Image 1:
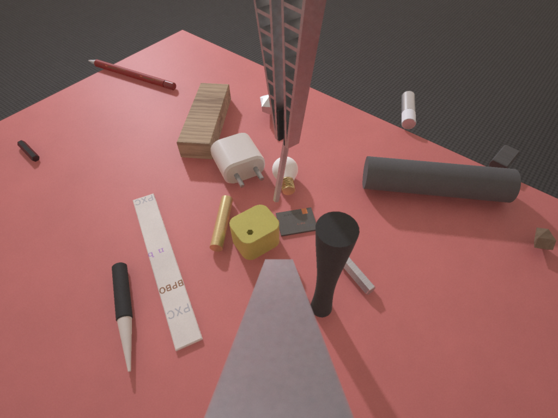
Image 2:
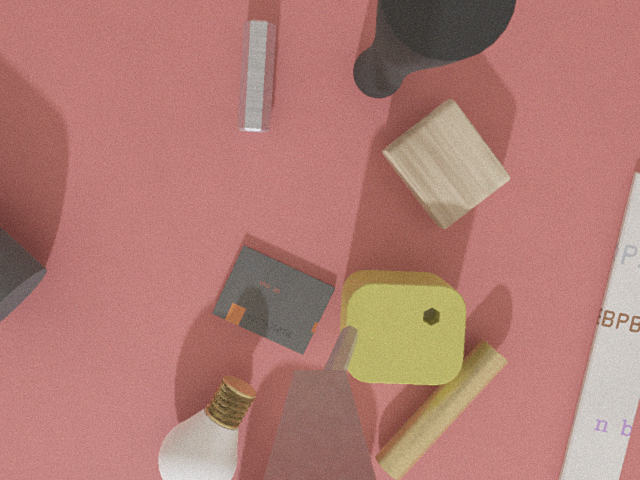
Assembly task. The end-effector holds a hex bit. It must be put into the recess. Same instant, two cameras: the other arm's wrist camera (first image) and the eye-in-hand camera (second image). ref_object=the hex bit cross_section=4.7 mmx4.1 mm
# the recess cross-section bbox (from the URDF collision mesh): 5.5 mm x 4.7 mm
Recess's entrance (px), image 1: (250, 232)
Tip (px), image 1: (276, 200)
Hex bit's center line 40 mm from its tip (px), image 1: (283, 158)
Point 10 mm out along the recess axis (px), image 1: (249, 224)
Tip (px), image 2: (350, 333)
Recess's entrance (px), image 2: (431, 316)
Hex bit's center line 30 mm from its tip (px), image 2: (336, 367)
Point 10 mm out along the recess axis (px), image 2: (438, 324)
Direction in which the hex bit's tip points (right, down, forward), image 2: [0.14, -0.11, 0.98]
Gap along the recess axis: 20.5 mm
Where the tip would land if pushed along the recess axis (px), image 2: (344, 316)
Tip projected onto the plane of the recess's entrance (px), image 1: (276, 216)

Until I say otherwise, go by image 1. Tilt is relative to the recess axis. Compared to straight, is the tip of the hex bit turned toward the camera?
Yes

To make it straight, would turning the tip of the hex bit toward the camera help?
No

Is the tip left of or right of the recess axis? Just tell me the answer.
Right

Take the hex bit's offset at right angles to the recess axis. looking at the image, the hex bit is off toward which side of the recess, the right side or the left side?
the right side

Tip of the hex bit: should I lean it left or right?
Right.

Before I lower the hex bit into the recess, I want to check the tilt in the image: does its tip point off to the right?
No

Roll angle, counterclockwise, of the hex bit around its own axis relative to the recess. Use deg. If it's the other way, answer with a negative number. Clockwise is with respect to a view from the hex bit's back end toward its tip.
3

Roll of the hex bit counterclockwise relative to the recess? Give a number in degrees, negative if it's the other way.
3

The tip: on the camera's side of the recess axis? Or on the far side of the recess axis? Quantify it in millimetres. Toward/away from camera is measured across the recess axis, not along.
Far side, 12.7 mm

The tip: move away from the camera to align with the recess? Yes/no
No
